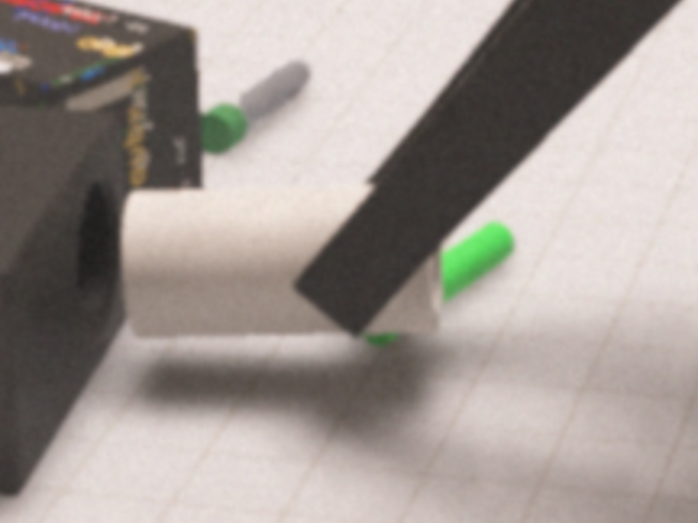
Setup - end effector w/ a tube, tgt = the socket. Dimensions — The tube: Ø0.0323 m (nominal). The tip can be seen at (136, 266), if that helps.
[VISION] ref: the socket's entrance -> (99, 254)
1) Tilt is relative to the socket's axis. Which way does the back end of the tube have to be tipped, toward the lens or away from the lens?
Toward the lens
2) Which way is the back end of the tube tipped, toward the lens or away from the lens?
Away from the lens
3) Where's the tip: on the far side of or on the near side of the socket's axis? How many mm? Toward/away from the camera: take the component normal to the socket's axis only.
Hard to tell from this view: somewhere between 8 mm to the near side and 5 mm to the far side. A closer look or another angle would help.
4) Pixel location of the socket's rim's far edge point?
(117, 255)
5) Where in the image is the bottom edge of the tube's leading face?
(138, 339)
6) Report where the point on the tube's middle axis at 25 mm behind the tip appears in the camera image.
(248, 263)
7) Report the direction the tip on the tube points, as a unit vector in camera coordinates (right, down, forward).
[-0.98, 0.01, 0.18]
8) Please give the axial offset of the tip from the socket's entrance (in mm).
9 mm
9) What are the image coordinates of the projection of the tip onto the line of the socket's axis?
(137, 256)
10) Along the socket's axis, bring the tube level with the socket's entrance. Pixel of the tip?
(97, 264)
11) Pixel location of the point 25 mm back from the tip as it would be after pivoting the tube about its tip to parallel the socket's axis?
(246, 272)
